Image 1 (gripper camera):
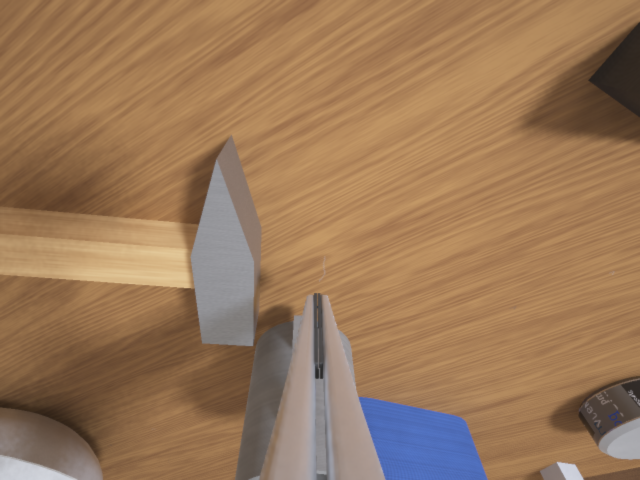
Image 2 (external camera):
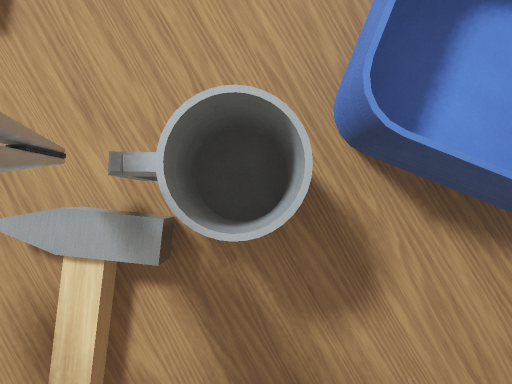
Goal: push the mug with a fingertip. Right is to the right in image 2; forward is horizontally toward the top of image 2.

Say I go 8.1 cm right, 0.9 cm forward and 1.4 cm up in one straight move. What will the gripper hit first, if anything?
The mug
